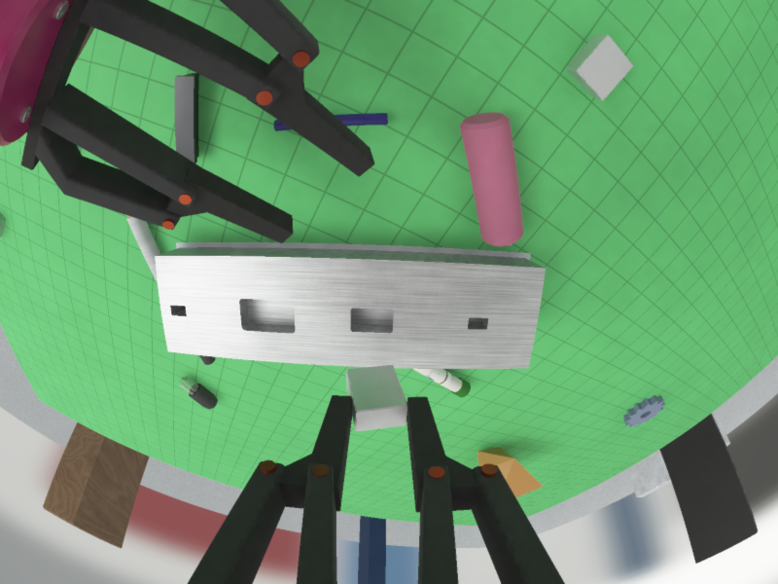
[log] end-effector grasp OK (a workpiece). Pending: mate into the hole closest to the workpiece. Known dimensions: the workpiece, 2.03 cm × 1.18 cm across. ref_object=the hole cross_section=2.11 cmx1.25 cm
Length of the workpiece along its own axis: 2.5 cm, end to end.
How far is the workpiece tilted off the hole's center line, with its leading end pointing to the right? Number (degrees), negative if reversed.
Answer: -13

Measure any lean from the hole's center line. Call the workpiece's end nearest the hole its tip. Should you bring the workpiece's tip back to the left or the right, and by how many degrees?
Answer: The right, 13°

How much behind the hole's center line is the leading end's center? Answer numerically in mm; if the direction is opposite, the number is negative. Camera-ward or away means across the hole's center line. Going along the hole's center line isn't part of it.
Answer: 14.8

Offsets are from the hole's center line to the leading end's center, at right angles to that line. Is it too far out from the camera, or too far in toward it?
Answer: Too far out from the camera, 14.8 mm.

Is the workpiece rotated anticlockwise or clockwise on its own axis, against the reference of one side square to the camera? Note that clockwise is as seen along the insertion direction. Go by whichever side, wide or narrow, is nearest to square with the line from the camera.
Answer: Clockwise

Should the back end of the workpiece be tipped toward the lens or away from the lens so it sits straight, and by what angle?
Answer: Toward the lens, 10°

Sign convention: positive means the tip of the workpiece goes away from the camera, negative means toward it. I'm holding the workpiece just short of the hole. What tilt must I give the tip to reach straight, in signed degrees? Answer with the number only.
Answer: 10
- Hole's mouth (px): (371, 320)
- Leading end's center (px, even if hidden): (369, 376)
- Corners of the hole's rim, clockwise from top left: (350, 307), (393, 309), (392, 333), (350, 331)
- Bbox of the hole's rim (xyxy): [350, 307, 393, 333]
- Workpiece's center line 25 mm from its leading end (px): (381, 418)
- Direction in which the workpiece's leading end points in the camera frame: [-0.22, -0.45, 0.87]
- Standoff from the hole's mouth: 29.7 mm
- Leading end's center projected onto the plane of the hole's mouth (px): (371, 348)
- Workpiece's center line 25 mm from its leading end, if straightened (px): (367, 409)
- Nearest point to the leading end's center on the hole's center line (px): (369, 345)
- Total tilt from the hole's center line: 16°
